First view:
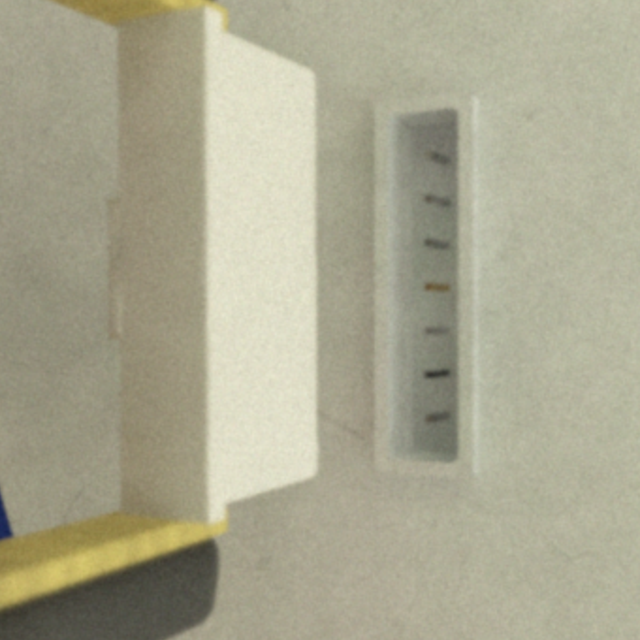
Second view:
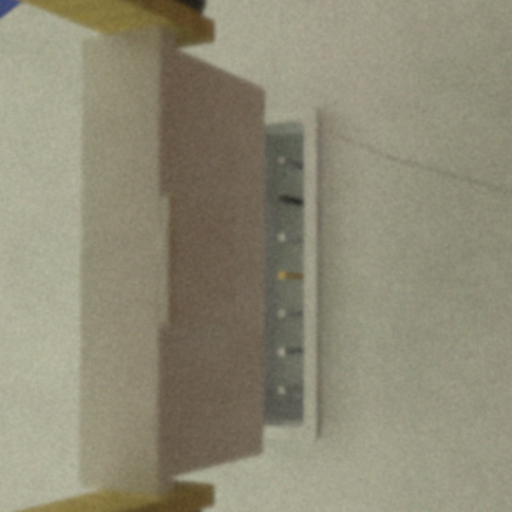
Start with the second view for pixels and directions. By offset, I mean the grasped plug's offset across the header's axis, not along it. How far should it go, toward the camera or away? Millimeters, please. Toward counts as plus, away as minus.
-5.4 mm
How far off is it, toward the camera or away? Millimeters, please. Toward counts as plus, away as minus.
+5.4 mm
